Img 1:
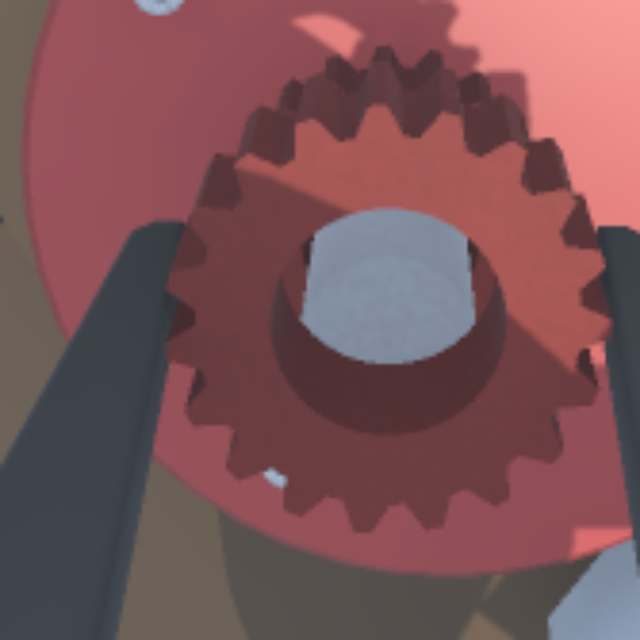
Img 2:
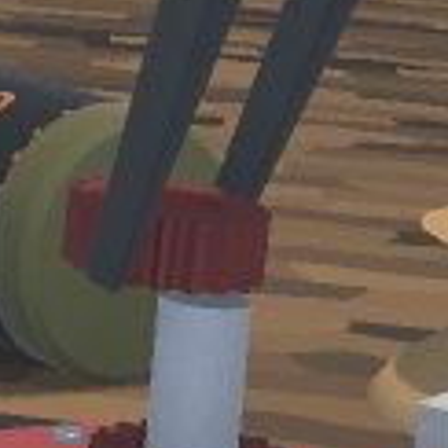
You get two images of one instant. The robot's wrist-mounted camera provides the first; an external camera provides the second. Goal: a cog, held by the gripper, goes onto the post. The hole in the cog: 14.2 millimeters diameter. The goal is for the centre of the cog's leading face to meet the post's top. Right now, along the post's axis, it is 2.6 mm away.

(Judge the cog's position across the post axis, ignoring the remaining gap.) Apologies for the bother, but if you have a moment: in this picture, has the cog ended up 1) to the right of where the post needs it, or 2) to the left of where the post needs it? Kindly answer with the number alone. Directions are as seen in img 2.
2
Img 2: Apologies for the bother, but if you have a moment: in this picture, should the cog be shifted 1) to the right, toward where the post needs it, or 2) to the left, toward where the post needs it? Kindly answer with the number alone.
1
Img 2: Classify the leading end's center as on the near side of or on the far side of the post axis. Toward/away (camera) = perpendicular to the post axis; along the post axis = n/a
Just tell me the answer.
Far side
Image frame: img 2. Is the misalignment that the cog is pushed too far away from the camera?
Yes
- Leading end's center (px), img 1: (389, 260)
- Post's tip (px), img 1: (387, 344)
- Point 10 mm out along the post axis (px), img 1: (386, 411)
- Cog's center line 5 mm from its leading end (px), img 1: (389, 292)
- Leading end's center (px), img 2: (161, 268)
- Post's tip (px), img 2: (205, 297)
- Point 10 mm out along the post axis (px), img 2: (212, 222)
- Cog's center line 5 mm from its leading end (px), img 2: (166, 231)
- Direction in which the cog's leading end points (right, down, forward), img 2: [-0.12, 0.99, 0.07]
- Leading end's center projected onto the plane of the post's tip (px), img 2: (159, 287)
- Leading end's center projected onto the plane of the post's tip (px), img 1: (390, 246)
